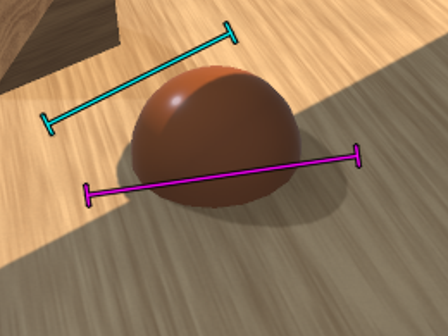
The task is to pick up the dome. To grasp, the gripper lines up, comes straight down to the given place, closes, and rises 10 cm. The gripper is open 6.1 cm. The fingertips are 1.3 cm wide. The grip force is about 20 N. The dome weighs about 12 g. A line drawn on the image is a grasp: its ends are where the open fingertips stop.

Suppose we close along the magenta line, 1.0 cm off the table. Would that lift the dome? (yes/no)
no
